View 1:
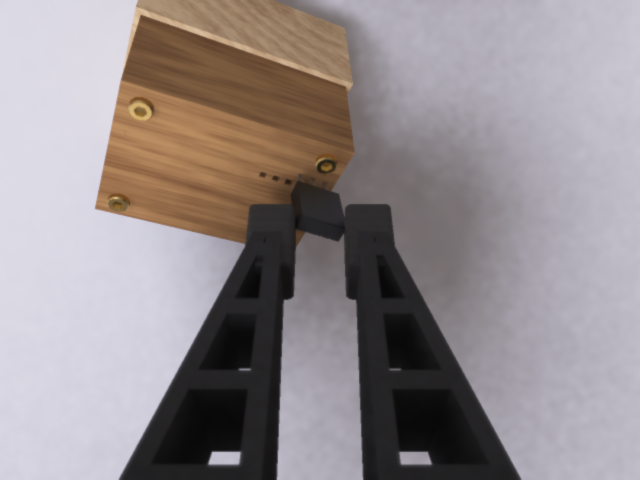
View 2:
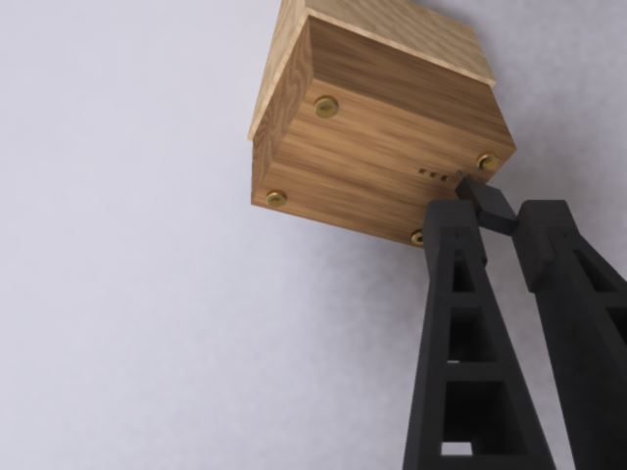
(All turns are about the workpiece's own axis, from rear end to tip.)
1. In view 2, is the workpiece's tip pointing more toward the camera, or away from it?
away

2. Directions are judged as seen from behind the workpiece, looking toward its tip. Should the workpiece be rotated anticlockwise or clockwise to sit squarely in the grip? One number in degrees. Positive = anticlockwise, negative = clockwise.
25
